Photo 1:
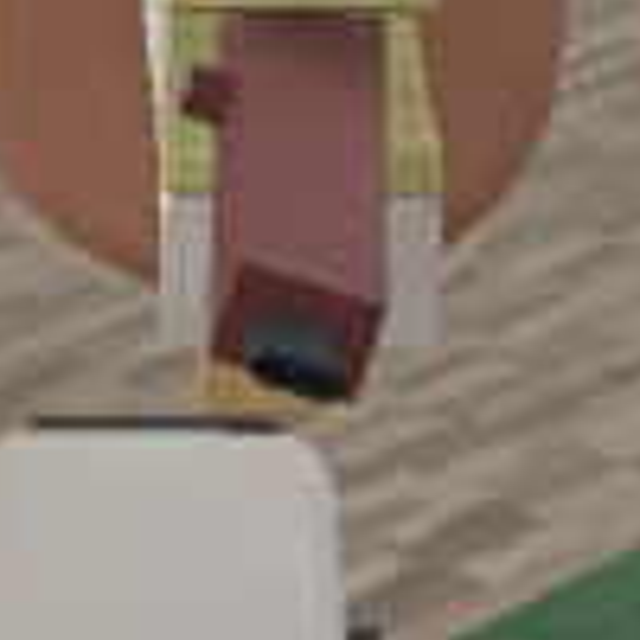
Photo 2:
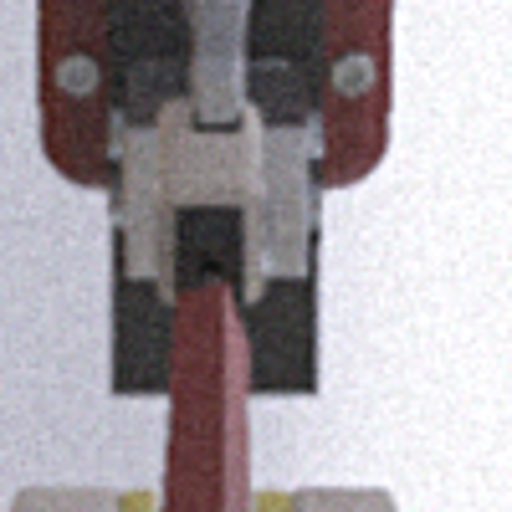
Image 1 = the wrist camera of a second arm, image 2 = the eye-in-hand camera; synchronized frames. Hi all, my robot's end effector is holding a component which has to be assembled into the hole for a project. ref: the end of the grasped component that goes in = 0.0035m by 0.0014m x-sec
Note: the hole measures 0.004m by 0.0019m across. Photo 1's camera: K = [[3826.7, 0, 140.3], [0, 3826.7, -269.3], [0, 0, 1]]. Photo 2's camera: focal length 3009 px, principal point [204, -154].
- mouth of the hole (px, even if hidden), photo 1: [155, 501]
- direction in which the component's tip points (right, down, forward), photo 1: [-0.05, 0.16, -0.99]

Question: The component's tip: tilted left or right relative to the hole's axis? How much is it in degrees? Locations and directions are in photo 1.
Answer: 1° left
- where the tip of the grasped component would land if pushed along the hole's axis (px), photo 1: [302, 496]
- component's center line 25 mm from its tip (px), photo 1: [299, 178]

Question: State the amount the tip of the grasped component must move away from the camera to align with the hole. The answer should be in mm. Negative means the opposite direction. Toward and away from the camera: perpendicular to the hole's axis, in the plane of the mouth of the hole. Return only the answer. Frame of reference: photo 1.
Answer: 0.2

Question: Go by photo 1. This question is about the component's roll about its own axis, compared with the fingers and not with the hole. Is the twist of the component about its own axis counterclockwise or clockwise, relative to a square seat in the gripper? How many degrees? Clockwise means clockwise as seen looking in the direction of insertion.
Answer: 18° counterclockwise
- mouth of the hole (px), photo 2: [210, 279]

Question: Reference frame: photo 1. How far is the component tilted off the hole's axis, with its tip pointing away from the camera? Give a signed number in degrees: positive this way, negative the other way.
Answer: -1

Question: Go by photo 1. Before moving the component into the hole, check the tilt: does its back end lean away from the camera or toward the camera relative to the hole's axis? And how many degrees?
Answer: 1° away
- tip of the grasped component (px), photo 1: [296, 377]

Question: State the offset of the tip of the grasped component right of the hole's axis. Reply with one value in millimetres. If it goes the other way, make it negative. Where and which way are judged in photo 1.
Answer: 4.7

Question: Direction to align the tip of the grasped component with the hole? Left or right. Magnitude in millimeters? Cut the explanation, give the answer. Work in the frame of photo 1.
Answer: 4.7 mm left
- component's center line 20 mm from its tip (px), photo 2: [210, 415]
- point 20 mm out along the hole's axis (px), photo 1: [165, 300]
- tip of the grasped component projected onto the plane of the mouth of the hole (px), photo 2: [212, 227]
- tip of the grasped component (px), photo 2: [213, 291]

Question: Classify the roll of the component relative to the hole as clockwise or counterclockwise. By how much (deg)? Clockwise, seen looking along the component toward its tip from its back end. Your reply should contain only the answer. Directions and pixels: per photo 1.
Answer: 18° counterclockwise

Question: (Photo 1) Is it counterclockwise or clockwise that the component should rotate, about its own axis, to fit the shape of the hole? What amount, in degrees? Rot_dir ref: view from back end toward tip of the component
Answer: 18° clockwise
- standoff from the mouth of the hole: 11.2 mm
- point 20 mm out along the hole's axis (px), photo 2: [210, 400]

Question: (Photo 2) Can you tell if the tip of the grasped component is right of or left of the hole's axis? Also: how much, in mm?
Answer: 0.2 mm right
